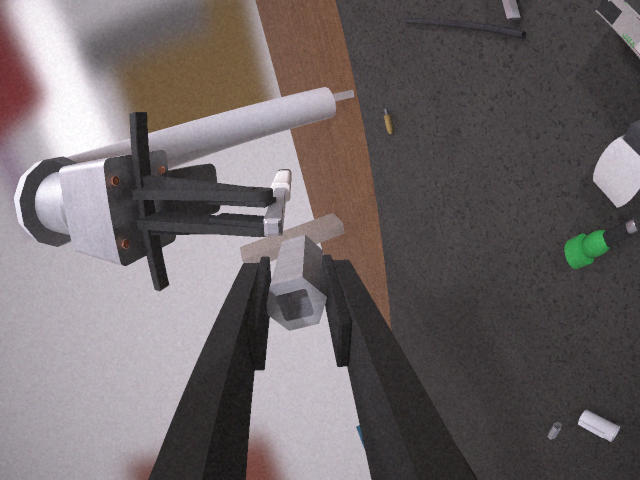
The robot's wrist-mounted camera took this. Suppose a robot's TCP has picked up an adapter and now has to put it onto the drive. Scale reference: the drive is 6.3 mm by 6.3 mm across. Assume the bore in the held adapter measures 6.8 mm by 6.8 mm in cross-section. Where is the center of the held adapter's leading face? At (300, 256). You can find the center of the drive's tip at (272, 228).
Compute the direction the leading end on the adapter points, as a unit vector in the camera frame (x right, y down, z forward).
[-0.02, -0.32, 0.95]
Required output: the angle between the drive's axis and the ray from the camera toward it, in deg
18 deg
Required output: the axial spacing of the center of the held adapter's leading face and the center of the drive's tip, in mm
15.6 mm
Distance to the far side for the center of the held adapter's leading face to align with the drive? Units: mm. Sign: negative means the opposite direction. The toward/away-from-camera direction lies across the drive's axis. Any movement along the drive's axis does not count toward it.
-3.0
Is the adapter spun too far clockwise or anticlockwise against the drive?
anticlockwise
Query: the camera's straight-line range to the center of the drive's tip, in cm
10.0 cm
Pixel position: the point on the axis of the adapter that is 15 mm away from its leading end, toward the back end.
(297, 279)
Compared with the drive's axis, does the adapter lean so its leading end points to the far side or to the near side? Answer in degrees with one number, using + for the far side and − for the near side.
0
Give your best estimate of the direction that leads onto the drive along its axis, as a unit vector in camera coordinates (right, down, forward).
[-0.08, -0.33, 0.94]
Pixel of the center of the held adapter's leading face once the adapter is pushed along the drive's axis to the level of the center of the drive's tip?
(298, 238)
